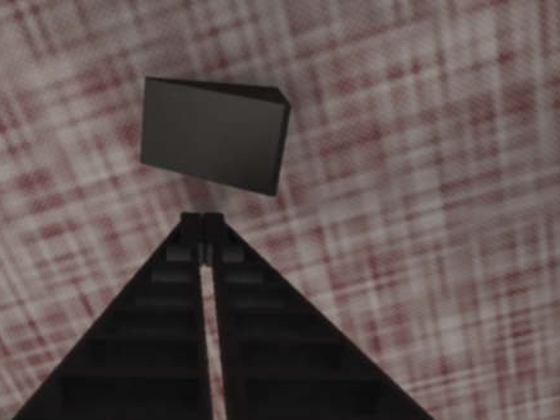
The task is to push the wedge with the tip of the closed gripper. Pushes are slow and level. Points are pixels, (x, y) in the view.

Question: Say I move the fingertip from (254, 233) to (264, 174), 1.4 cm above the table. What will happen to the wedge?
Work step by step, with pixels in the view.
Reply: In the view, it goes mostly up.
The center of mass is at (225, 133). Projected to the push's height, it's at (227, 139).
The push's line passes right of the center of mass.
Pushing up, right of the center of mass, turns it counterclockwise.
Answer: It slides, and turns counterclockwise by about 10° (seen from above).
